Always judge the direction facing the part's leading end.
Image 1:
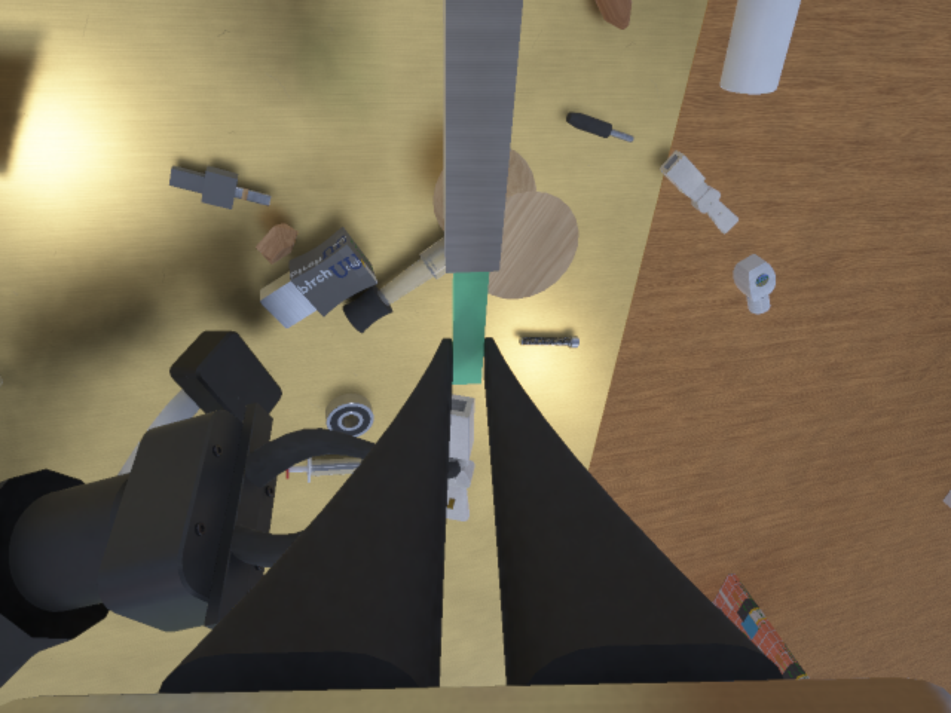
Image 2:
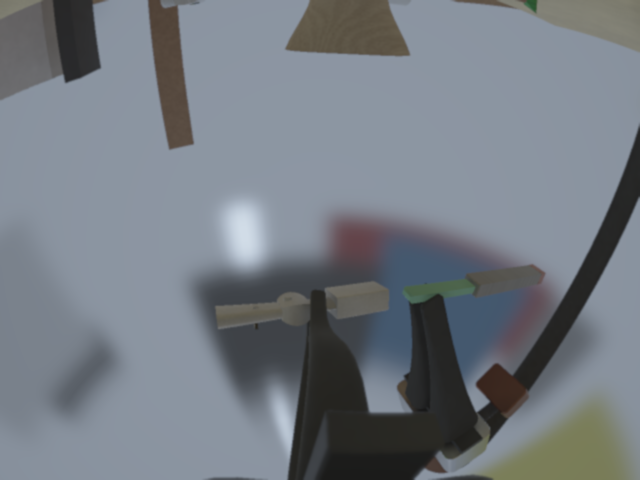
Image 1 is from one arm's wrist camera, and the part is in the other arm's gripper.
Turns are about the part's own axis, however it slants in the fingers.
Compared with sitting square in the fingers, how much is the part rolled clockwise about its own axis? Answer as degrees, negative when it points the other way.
17
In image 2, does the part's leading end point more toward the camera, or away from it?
Away
